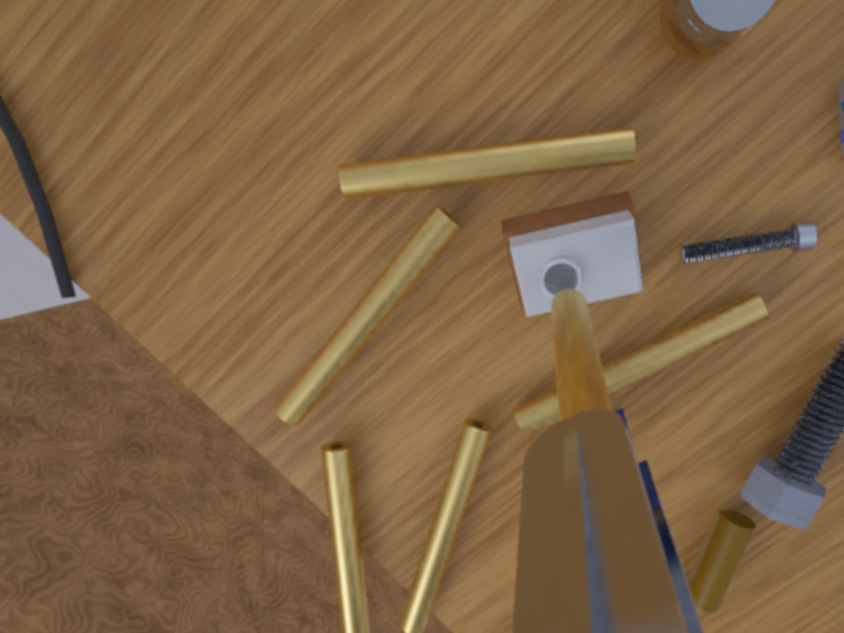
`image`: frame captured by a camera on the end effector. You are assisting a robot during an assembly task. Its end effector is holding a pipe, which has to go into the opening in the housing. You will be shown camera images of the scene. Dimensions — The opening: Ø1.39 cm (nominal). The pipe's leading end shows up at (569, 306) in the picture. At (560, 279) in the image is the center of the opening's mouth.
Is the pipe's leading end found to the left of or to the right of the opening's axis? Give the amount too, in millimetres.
0.8 mm right

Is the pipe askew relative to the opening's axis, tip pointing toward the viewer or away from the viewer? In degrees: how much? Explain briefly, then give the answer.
If it were straight, the pipe would be seen about 25° from end-on
It's seen about 18° from end-on
Its back end leans 25 - 18 = 7° toward the viewer, so its tip points away from the viewer
=> 7° away

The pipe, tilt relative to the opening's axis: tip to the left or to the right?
right

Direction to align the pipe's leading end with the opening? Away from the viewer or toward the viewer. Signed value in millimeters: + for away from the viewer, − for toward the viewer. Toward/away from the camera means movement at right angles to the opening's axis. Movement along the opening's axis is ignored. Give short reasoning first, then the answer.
Tip at (569, 306), opening at (560, 279)
Gap along the axis ≈ 20.5 mm
Pushed straight in, it lands at (564, 285)
Its miss has a component of 6.4 px away from the viewer
Scale that way ≈ 2.33 px/mm
Offset = 6.4 / 2.33 = 2.7 mm
=> -2.7

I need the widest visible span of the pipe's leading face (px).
36

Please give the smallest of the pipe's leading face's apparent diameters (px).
34

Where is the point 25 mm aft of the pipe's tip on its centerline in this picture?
(572, 329)

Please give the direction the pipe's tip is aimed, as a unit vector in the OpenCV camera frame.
[0.01, -0.46, 0.89]

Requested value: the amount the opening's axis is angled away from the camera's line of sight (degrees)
22

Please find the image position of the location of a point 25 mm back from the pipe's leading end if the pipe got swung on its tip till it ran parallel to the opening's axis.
(576, 336)
